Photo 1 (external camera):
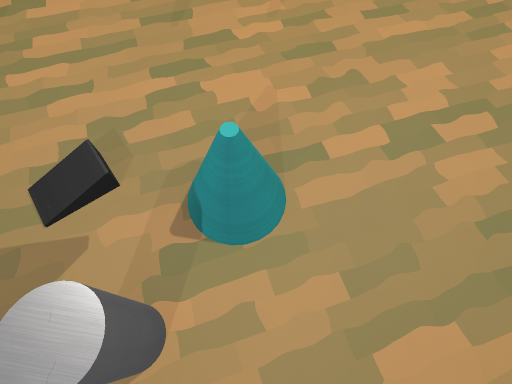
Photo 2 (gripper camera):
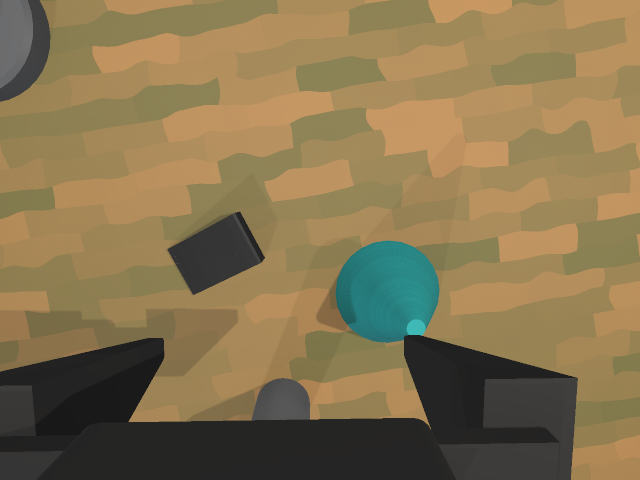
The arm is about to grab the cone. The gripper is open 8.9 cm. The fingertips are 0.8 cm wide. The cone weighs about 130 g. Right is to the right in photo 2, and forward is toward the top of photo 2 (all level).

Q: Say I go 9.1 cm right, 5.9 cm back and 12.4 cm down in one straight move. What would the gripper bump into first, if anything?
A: Nothing
